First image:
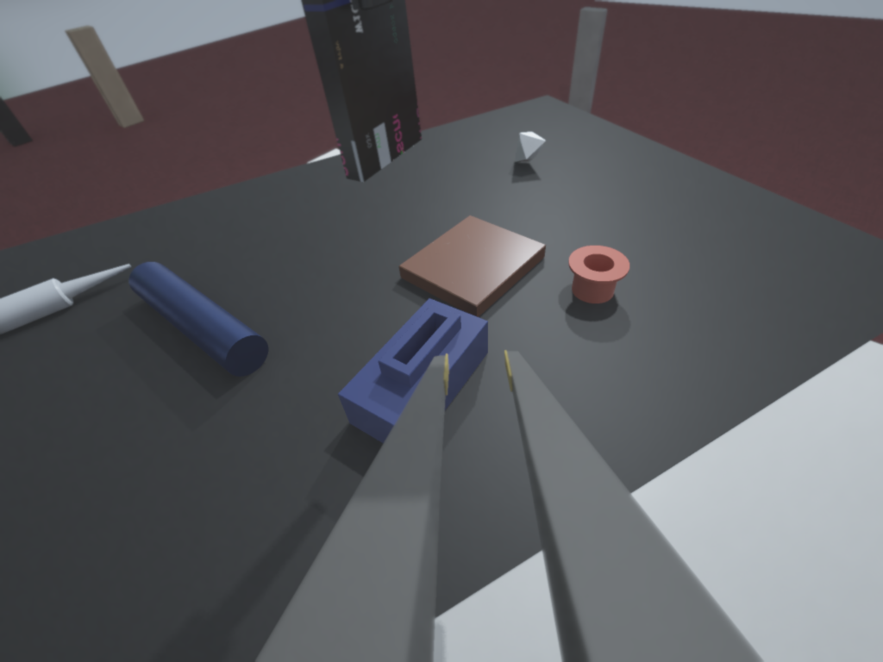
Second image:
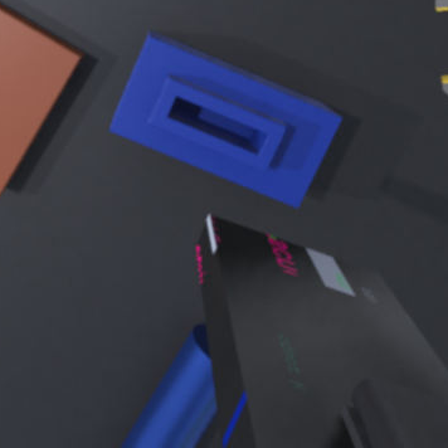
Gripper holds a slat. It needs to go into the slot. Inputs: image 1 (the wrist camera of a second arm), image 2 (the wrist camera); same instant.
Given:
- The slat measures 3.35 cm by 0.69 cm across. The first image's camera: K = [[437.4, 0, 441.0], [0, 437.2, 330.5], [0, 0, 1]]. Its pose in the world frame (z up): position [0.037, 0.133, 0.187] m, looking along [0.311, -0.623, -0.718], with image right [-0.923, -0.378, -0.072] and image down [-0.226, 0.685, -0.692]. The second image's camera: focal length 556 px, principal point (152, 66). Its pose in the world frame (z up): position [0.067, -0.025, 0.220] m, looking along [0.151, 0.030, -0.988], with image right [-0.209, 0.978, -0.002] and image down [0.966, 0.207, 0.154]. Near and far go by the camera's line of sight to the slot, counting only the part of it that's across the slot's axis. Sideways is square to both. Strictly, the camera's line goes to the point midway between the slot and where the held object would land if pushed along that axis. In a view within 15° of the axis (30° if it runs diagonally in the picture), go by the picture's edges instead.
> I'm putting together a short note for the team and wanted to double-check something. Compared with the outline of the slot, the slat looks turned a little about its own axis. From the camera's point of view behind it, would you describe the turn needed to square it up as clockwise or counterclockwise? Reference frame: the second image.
Clockwise
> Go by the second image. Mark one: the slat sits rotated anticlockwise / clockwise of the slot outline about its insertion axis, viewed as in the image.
anticlockwise
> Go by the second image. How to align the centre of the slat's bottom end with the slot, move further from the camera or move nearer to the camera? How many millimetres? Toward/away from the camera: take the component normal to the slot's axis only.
nearer, 2.4 mm
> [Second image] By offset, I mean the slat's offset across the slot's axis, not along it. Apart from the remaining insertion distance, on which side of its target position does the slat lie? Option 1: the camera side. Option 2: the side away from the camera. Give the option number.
2
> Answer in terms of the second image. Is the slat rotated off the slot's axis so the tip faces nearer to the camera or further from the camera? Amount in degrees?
nearer, 1 degree
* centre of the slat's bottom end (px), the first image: (386, 158)
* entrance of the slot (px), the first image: (420, 337)
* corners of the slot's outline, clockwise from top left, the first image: (434, 312), (447, 317), (406, 364), (392, 357)
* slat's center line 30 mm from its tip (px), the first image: (367, 54)
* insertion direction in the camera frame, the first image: [0.07, 0.69, 0.72]
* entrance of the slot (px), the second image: (218, 126)
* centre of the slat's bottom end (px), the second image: (287, 259)
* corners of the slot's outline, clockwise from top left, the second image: (176, 96), (269, 134), (259, 155), (167, 117)
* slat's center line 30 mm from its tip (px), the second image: (338, 377)
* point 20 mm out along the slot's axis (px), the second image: (225, 143)
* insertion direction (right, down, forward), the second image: [0.00, -0.15, 0.99]
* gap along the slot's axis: 89.1 mm
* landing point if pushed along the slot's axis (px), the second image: (225, 130)
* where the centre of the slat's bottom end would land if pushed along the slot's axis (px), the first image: (416, 340)
